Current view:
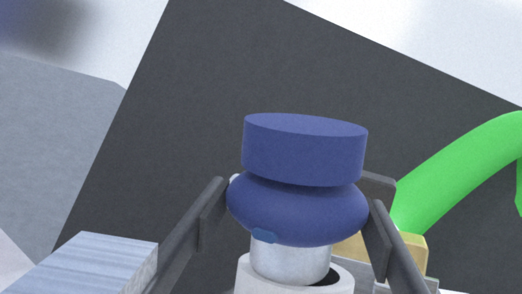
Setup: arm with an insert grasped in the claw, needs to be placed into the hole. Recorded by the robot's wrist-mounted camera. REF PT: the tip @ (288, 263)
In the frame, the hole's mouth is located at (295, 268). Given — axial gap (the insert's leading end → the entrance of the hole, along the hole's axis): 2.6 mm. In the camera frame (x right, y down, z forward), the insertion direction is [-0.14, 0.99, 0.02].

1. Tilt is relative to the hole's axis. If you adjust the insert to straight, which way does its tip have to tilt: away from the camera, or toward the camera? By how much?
Toward the camera, 12 degrees

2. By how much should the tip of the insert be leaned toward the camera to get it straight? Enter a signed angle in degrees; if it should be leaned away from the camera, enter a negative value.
12°

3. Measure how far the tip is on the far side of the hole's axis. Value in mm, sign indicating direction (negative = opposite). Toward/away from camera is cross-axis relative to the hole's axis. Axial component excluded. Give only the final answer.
-4.7

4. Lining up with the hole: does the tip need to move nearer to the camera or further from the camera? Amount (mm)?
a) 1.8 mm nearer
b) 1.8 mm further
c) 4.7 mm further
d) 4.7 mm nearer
c

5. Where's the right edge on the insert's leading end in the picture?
(326, 270)

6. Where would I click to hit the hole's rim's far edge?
(297, 256)

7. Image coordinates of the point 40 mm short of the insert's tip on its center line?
(303, 142)

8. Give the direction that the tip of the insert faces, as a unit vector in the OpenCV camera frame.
[-0.09, 0.97, 0.23]

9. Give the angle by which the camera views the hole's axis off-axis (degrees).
72 deg

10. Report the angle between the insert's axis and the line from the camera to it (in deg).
61 deg

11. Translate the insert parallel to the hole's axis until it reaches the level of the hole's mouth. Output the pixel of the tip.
(287, 271)

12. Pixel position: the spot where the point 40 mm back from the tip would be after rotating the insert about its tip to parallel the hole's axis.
(306, 140)

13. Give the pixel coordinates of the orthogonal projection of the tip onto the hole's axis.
(296, 260)
